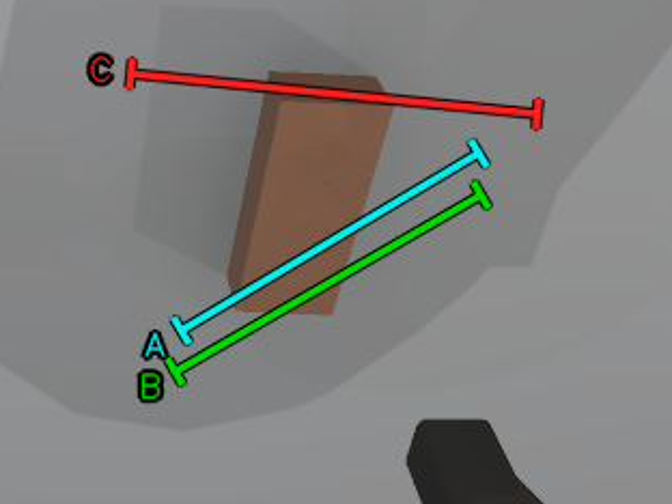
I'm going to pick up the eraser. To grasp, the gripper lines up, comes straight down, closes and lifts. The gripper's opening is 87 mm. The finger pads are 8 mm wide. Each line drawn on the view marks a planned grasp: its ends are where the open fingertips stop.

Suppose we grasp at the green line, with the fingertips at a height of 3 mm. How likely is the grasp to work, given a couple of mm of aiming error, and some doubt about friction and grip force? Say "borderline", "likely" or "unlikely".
unlikely
